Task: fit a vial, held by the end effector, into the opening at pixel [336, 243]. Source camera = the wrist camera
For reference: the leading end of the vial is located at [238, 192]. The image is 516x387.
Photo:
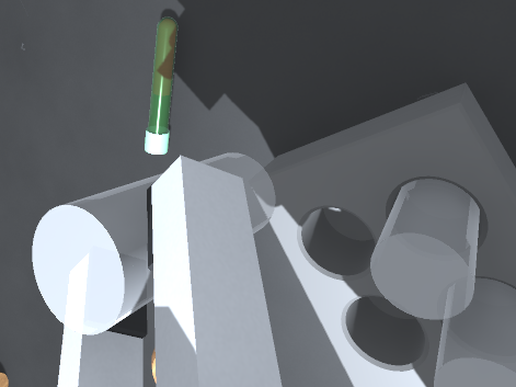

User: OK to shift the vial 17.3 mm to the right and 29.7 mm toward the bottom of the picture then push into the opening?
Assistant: Not yet. Swing the vial's back end 3 degrees to the right and 8 degrees toward the bottom of the picture, pivoting on its tip. Then make that move, and push it straight in.
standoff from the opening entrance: 42.0 mm
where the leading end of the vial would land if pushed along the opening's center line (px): [290, 147]
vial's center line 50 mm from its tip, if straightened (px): [127, 287]
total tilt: 9 degrees
